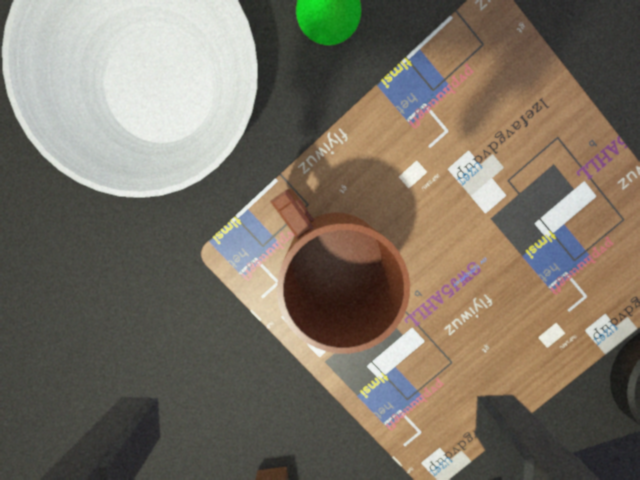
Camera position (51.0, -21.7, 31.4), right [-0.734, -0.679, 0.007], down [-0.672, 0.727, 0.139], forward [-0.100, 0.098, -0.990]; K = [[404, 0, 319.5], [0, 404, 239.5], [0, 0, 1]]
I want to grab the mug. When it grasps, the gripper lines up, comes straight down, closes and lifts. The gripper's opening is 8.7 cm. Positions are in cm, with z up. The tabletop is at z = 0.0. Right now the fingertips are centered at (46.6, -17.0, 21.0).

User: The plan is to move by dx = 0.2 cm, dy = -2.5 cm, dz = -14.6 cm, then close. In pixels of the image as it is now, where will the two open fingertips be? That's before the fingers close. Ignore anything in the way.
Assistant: (272, 254) and (411, 254)

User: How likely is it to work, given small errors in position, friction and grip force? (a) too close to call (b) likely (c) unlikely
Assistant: b
